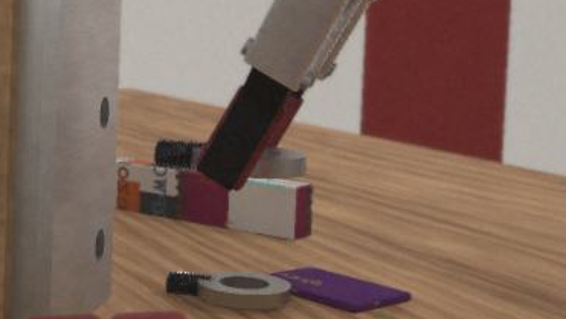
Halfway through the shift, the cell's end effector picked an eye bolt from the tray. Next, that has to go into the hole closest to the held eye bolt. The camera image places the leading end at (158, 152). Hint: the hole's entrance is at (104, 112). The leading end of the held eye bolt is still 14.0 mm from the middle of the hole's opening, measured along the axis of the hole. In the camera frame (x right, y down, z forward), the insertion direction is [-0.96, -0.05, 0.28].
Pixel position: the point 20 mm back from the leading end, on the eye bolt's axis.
(229, 159)

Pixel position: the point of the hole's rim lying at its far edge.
(109, 113)

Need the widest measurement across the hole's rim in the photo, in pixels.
32

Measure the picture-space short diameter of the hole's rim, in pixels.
9

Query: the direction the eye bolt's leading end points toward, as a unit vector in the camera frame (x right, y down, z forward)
[-0.93, -0.06, 0.37]

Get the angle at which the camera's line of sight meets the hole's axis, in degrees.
73.9

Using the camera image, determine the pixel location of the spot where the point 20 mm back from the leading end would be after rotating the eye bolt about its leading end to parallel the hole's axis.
(230, 157)

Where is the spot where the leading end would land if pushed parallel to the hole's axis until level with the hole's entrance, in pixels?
(109, 149)

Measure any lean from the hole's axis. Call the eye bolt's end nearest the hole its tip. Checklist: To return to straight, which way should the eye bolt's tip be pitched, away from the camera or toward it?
The tip should be pitched 5.5° toward the camera.

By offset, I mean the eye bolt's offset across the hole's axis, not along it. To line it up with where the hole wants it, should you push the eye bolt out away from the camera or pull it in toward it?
Pull in

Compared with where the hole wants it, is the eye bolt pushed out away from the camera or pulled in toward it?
Pushed out

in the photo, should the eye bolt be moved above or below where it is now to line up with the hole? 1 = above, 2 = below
1

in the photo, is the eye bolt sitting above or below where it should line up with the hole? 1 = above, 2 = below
2

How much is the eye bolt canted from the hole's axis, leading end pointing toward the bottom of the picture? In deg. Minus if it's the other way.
-0.8
